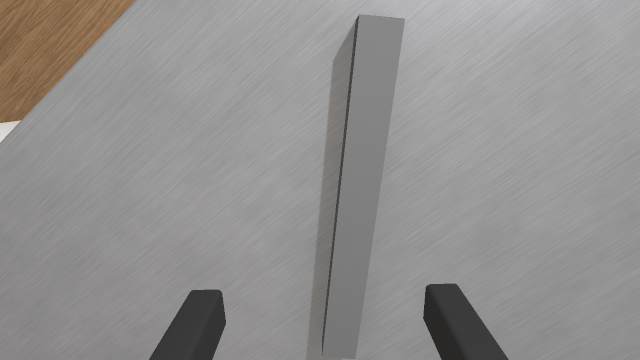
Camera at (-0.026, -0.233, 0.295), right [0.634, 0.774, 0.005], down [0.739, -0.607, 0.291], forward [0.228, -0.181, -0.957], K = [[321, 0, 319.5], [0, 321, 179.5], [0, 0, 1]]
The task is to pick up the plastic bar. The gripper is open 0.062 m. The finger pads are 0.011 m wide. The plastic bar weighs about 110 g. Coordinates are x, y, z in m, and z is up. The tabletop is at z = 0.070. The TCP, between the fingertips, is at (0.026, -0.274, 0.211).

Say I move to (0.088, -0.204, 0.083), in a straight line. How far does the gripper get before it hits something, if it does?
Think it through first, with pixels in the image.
Path of the gripper's tip: (324, 304) to (455, 187)
Height above the table: 0.141 m to 0.013 m
Nothing is in the way.
Answer: All the way
